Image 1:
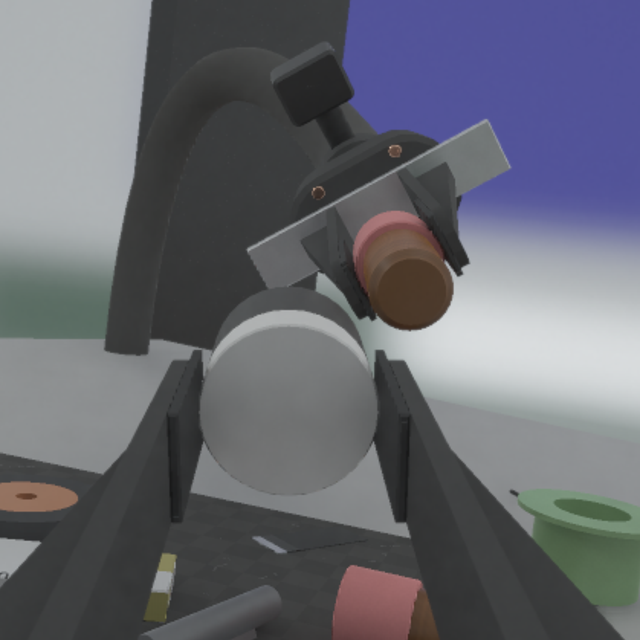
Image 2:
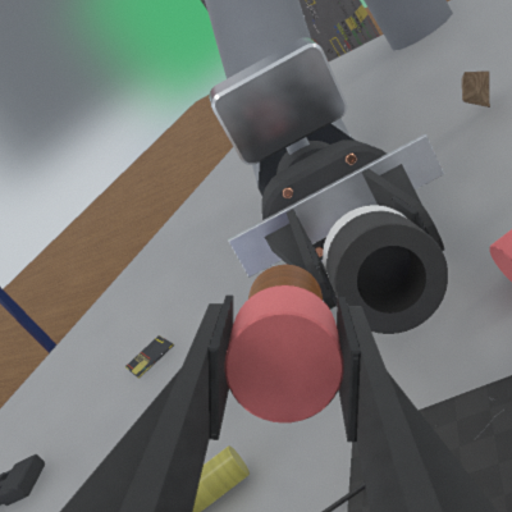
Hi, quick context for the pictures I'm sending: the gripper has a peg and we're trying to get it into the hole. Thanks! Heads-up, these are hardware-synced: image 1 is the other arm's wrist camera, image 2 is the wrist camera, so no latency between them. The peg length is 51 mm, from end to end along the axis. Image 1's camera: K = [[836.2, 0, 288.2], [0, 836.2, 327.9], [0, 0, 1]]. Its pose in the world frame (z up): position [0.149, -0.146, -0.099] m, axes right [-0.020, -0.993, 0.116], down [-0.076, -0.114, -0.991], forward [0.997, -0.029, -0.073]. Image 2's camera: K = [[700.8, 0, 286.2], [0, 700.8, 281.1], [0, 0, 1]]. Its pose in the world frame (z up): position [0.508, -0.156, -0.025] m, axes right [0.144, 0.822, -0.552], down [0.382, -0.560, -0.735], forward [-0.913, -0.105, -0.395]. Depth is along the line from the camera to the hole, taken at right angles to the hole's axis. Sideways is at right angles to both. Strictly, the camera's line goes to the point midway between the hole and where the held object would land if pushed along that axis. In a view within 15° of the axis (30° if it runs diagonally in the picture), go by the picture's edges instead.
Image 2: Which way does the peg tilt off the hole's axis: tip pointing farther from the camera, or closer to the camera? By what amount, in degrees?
1.2° farther
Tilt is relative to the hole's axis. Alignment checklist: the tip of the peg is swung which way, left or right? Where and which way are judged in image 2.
right
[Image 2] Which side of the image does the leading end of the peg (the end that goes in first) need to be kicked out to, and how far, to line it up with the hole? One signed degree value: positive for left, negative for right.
2.5°
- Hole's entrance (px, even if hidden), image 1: [288, 359]
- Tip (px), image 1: [411, 292]
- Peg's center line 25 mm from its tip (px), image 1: [402, 270]
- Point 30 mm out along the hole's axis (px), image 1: [288, 326]
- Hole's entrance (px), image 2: [391, 279]
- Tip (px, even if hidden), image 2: [285, 298]
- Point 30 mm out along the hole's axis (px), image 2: [415, 310]
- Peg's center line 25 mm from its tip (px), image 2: [284, 327]
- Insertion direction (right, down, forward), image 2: [-0.05, -0.25, 0.97]
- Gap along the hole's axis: 0.0111 m
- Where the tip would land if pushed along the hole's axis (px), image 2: [283, 287]
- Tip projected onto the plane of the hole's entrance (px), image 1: [419, 302]
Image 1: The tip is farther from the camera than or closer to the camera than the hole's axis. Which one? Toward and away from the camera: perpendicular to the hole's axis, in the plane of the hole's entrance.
Closer
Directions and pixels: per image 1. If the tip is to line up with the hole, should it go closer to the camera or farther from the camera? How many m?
0.0038 m farther
